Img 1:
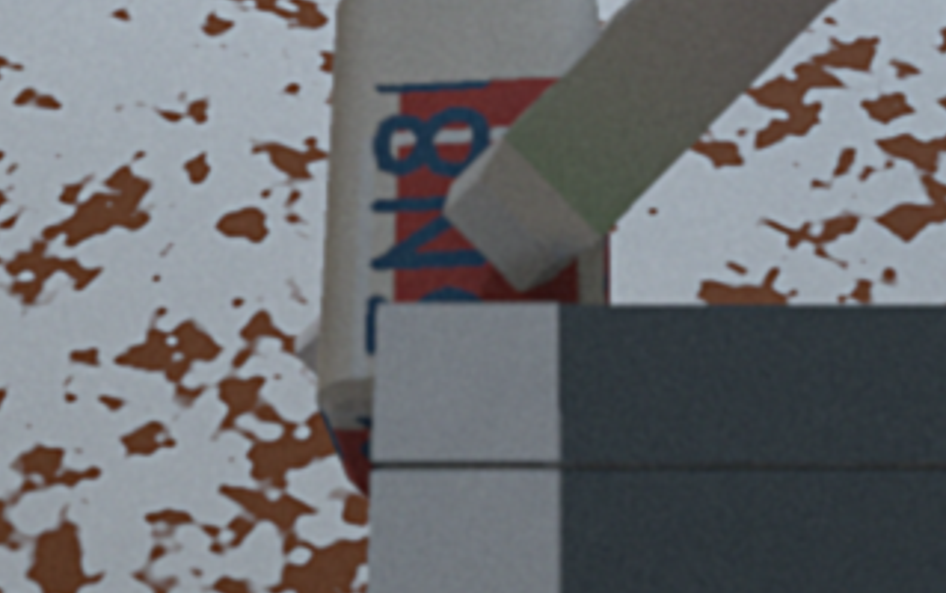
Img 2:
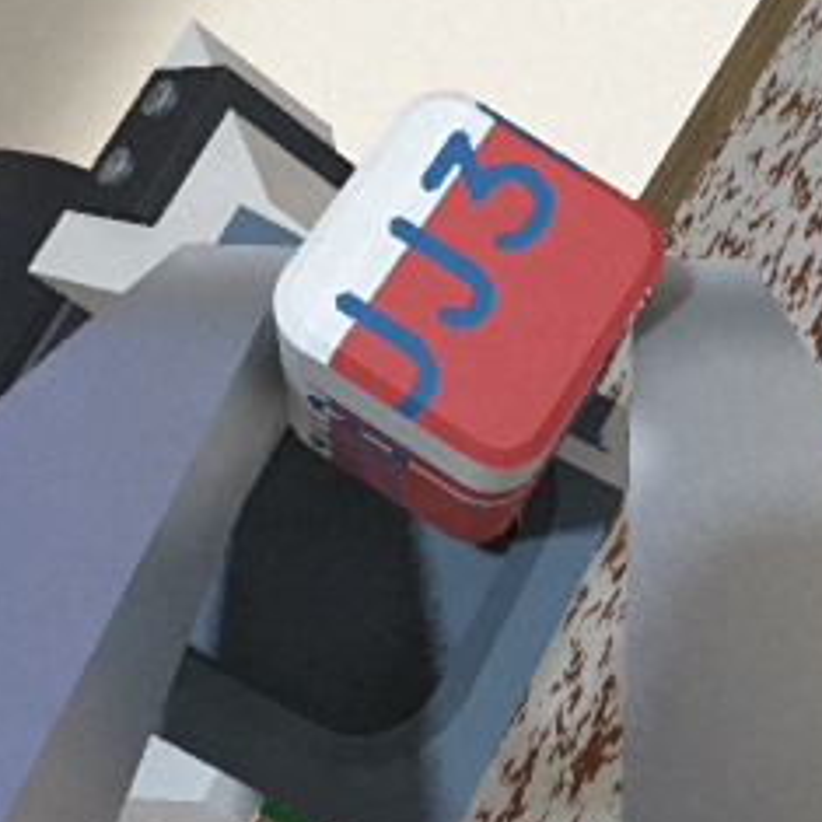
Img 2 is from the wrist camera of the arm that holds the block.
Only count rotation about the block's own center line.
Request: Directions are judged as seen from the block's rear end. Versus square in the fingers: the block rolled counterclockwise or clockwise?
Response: clockwise
